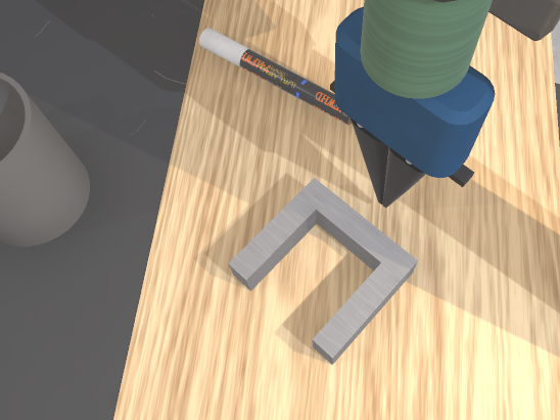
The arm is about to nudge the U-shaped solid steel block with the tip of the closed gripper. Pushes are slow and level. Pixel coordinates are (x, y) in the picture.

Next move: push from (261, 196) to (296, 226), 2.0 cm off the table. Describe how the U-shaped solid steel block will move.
It slides along with almost no turn.
